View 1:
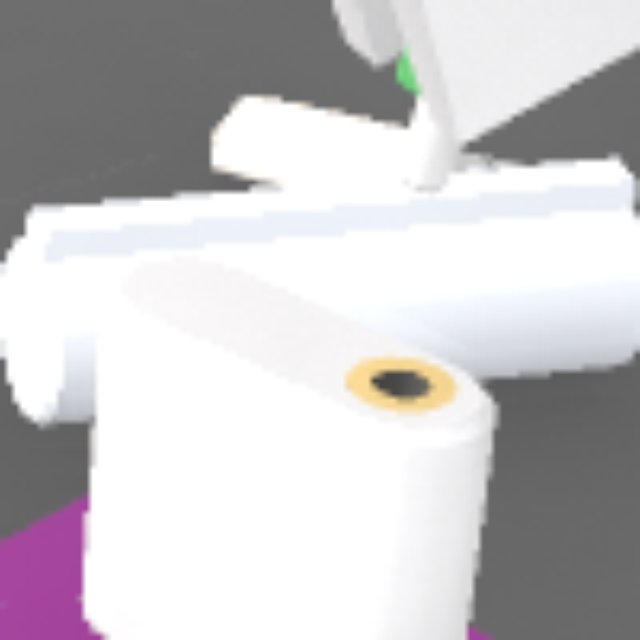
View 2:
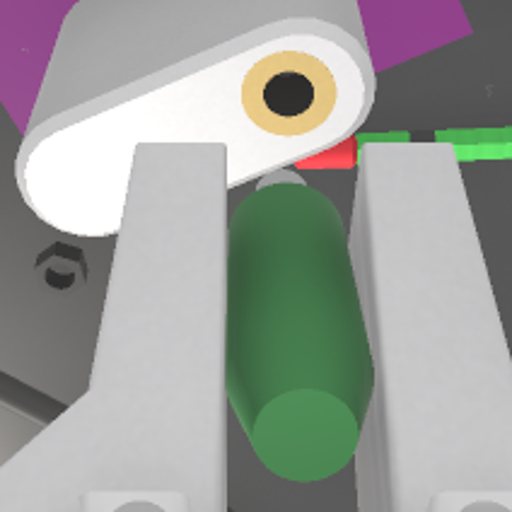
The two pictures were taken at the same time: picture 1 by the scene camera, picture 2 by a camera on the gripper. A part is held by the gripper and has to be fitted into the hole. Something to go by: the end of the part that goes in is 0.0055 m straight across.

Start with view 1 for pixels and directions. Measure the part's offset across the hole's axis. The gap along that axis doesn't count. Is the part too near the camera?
No
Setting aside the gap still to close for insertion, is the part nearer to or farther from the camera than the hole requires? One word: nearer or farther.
farther
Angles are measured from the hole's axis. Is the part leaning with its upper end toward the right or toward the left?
Its upper end is leaning toward the right.
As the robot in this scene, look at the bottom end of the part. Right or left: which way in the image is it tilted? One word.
left
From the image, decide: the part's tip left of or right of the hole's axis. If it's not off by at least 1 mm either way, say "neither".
neither
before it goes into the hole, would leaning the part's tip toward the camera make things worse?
yes
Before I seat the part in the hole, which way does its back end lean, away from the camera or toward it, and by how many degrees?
Away from the camera, by 5 degrees.
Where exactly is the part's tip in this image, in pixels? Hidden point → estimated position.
[421, 185]
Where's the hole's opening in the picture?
[401, 384]
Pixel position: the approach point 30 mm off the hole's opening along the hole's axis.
[432, 125]
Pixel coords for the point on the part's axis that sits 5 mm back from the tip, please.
[434, 140]
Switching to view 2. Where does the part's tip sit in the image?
[281, 191]
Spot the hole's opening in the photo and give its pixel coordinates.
[288, 94]
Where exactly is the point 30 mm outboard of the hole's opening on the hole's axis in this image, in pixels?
[301, 238]
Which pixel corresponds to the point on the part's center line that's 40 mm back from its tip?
[303, 416]
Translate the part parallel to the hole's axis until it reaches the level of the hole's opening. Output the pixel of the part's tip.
[275, 90]
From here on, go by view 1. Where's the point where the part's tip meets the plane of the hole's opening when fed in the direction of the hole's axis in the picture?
[398, 376]
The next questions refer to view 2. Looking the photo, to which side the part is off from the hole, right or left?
Left
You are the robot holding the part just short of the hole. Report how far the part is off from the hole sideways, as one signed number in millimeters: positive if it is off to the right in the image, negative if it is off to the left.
-1.6 mm
